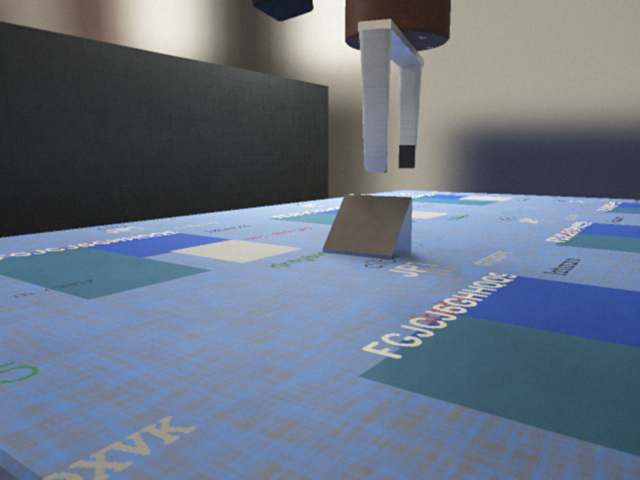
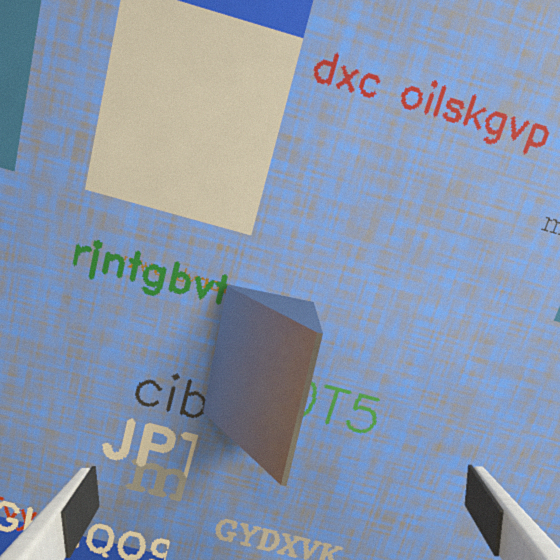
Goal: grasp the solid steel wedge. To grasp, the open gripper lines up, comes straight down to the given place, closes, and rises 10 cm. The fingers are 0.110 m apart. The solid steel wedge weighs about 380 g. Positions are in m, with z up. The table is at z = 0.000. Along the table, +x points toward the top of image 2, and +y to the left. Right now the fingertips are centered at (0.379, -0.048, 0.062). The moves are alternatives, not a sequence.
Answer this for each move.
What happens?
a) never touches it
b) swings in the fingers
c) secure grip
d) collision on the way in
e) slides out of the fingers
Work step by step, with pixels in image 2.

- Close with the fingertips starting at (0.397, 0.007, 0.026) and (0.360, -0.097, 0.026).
Open fingertips: (132, 378) and (407, 467)
Their height above the table: 0.026 m
Way in: clear.
The fingers overlap it by 0.016 m from their tips.
Width at the pads: 0.017 m
Once gripped, the pads press on it about 25° from head-on.
Weight: about 380 g
Center of mass: (268, 372), 0.018 m horizontally from the middle of where it's gripped
That's more twist than the pads can resist.
Answer: b

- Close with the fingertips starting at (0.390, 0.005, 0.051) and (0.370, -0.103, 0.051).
Open fingertips: (113, 431) and (449, 486)
Their height above the table: 0.051 m
Way in: clear.
Between the pads: nothing. They close 0.009 m short of it.
Answer: a
